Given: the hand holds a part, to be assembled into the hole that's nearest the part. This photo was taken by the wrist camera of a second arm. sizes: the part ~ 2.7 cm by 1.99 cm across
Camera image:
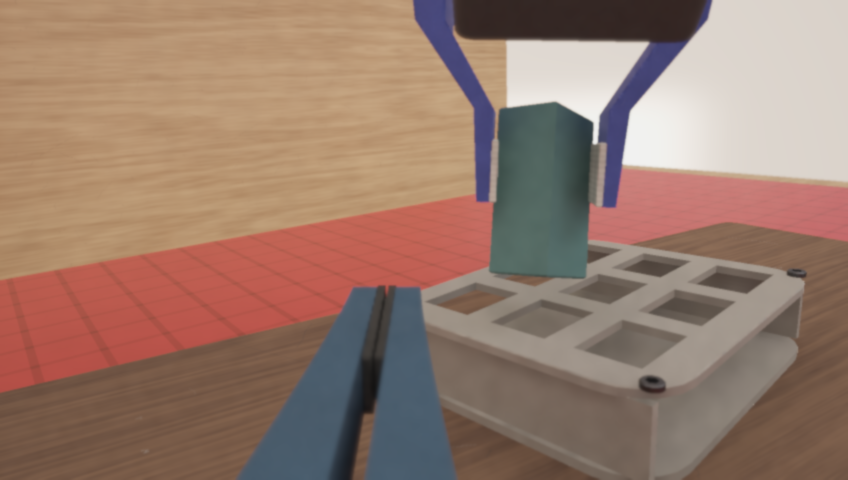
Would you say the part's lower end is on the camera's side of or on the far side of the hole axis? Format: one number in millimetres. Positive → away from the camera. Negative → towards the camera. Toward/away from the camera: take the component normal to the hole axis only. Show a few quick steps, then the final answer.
Leading end at (538, 276), hole at (542, 317)
Gap along the axis ≈ 13.9 mm
Pushed straight in, it lands at (538, 317)
Its miss has a component of 0.7 px towards the camera
Scale that way ≈ 1.14 px/mm
Offset = 0.7 / 1.14 = 0.6 mm
=> -0.6

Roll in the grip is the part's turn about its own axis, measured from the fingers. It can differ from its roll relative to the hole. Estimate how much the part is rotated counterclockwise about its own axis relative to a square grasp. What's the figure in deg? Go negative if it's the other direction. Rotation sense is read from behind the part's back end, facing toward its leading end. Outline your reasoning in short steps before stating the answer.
Across its leading end, its midline runs from (512, 274) to (565, 278)
Square in the fingers, that would run from (508, 274) to (568, 278)
So it's rolled about 31° clockwise
=> -31

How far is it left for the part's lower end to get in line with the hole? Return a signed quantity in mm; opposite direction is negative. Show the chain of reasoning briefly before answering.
Leading end at (538, 276), hole at (542, 317)
Gap along the axis ≈ 13.9 mm
Pushed straight in, it lands at (538, 317)
Its miss has a component of 4.3 px left
Scale that way ≈ 3.18 px/mm
Offset = 4.3 / 3.18 = 1.4 mm
=> -1.4

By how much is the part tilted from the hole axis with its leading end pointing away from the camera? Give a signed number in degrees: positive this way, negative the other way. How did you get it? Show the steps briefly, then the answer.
If it were straight, the part would be seen about 72° from end-on
It's seen about 89° from end-on
Its back end leans 89 - 72 = 17° away from the camera, so its leading end points towards the camera
=> -17

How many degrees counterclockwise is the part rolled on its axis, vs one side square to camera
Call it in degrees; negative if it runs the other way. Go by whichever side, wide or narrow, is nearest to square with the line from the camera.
-28

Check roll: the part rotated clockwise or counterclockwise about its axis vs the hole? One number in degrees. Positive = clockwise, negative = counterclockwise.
-7

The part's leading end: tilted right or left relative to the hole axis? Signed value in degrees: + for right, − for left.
-3
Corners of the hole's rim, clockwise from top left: (490, 322), (541, 299), (594, 312), (544, 338)
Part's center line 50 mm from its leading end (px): (547, 119)
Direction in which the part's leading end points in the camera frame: [-0.07, 1.00, -0.04]
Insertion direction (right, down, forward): [0.05, 0.97, 0.24]
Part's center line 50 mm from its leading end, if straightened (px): (538, 114)
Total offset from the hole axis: 1.5 mm
